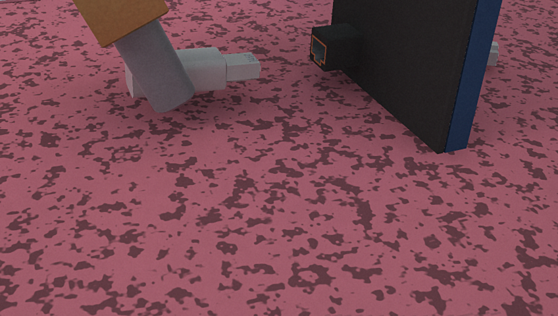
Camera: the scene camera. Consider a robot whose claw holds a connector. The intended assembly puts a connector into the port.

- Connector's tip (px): [255, 64]
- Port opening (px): [318, 49]
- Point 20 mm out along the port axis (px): [276, 55]
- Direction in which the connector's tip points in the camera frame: [0.93, -0.13, 0.34]
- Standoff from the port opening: 30.2 mm
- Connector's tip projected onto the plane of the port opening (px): [320, 55]
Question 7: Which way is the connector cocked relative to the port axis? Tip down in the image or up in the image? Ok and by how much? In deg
3° down
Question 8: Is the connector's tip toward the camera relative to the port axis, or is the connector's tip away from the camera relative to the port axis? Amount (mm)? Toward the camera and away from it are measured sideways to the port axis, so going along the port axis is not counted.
1.3 mm toward
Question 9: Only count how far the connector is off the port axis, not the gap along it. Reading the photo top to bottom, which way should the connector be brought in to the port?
Toward the top
